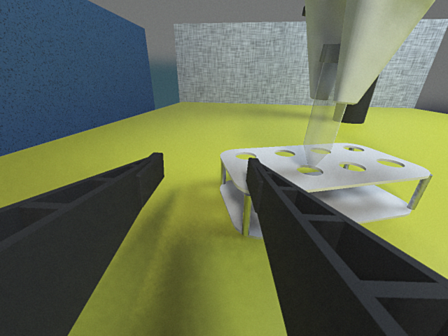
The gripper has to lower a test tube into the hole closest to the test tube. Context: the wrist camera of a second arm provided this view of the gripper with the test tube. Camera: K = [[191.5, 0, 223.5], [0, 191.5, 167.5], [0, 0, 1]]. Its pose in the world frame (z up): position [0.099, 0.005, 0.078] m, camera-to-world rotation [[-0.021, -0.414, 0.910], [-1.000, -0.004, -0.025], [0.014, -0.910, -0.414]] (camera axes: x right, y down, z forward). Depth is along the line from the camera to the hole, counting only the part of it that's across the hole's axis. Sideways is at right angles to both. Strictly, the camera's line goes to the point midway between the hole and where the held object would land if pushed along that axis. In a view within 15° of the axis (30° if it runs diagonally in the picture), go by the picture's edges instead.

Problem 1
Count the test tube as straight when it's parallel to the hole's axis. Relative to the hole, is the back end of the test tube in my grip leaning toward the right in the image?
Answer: Yes

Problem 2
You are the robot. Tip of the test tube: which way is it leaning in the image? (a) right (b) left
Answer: b

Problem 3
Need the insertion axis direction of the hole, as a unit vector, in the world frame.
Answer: [0.00, 0.00, -1.00]

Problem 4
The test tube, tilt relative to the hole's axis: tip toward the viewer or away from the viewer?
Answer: away

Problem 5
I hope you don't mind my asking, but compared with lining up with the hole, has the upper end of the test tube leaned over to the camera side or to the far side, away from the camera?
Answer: Camera side

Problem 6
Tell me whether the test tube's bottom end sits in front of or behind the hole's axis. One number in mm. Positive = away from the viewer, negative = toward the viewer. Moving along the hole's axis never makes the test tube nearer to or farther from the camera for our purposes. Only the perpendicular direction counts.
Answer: -1.6

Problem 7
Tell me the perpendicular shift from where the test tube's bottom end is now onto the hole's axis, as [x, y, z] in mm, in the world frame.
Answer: [1.7, -0.2, 0.0]

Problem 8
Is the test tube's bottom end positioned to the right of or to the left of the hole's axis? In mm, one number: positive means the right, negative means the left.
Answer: 0.6

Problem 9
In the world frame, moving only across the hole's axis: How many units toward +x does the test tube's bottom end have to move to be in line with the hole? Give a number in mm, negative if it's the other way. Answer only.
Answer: 1.7

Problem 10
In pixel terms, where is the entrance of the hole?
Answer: (309, 170)

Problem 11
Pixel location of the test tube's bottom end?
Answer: (311, 165)

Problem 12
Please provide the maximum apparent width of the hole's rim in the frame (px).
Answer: 28 px

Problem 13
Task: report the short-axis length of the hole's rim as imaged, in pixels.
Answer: 10 px

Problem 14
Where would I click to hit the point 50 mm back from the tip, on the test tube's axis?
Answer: (333, 91)

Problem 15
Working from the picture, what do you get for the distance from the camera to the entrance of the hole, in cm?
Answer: 15.3 cm

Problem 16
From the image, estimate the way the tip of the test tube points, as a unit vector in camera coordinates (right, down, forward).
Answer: [-0.01, 0.85, 0.53]

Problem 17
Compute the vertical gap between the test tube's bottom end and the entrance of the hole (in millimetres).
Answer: 4.1 mm

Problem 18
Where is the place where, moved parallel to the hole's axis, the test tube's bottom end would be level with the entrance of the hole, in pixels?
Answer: (310, 171)
